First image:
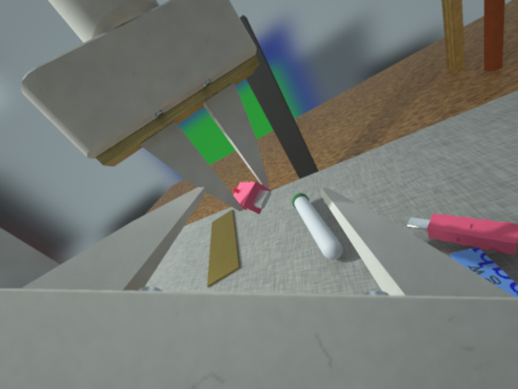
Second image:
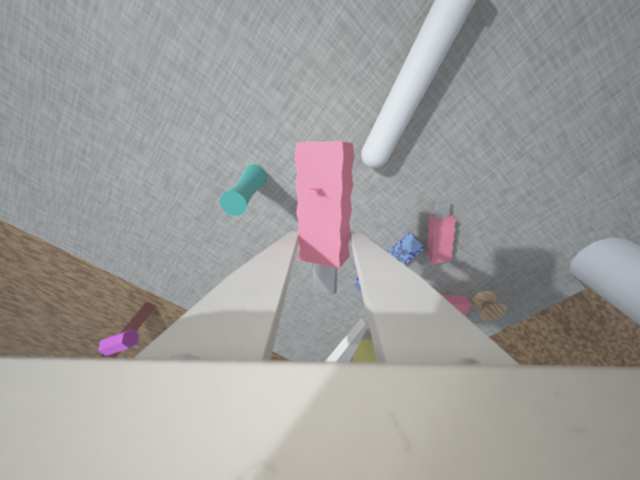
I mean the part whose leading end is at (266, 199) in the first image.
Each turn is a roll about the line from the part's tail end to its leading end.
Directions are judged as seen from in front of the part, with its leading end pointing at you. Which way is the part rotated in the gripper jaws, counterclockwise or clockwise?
Counterclockwise
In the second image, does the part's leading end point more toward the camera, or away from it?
Away
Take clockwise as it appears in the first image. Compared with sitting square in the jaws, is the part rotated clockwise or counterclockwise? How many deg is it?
23° counterclockwise
